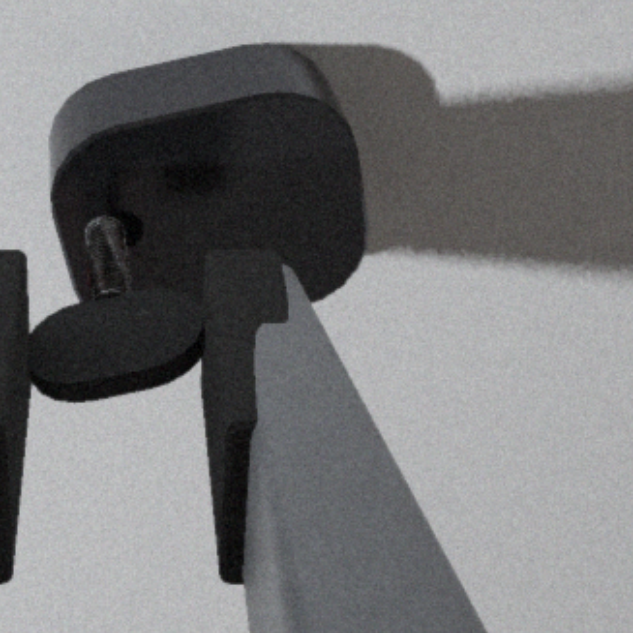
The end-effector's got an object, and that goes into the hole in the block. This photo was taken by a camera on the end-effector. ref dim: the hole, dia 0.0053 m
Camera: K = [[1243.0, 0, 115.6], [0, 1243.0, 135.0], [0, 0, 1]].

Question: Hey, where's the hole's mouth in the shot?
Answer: [121, 230]

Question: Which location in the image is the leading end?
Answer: [104, 231]

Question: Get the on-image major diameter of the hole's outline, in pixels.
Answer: 43

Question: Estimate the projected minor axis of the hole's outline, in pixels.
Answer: 36

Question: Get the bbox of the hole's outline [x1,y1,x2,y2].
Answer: [100, 212, 142, 248]

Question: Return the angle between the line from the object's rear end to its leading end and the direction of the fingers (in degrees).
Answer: 4

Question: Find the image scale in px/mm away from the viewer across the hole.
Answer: 6.7

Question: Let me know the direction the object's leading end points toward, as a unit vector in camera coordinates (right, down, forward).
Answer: [-0.06, -0.48, 0.88]

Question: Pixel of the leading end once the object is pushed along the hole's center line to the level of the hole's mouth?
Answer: [104, 231]

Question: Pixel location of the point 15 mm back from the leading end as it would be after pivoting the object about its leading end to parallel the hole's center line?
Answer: [111, 303]

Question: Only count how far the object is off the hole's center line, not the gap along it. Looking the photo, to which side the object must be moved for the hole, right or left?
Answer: Right

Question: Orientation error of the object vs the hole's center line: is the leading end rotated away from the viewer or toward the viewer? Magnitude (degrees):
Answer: 0 degrees
